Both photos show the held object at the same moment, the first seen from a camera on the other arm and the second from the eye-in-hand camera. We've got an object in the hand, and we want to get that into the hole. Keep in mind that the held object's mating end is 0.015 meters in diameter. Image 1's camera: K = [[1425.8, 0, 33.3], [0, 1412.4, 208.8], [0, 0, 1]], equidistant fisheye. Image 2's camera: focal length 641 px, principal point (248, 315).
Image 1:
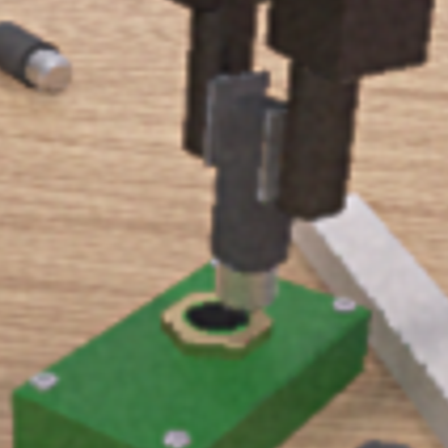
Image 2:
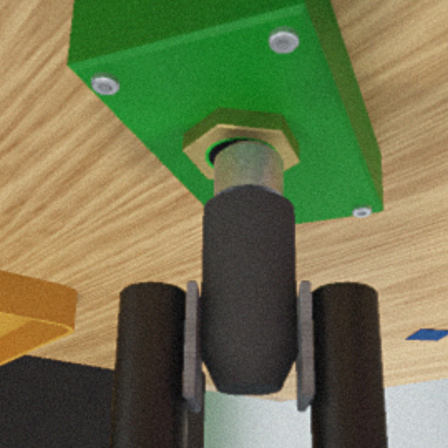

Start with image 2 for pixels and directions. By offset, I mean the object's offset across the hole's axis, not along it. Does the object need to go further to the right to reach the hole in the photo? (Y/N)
N
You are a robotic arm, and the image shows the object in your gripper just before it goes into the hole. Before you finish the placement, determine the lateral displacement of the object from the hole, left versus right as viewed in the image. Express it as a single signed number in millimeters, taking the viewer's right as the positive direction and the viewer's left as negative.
+1.6 mm
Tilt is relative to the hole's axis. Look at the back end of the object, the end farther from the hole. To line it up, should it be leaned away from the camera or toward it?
Away
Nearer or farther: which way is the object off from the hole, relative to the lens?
Nearer
